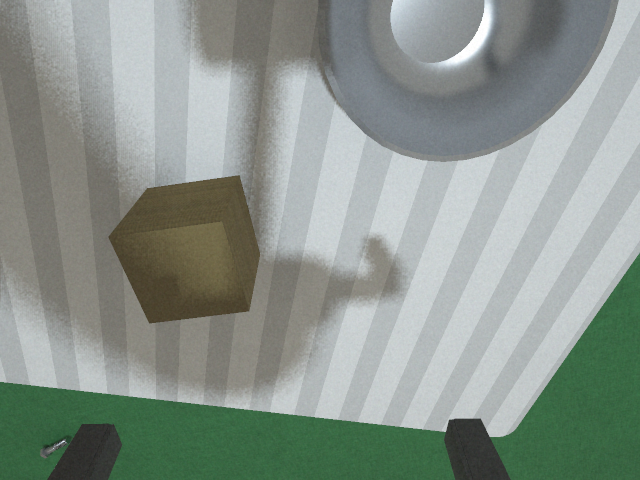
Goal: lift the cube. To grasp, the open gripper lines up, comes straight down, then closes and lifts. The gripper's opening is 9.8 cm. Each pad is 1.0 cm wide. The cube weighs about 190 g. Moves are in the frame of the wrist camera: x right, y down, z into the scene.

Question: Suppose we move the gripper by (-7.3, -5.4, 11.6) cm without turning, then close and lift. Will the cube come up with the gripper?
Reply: Yes
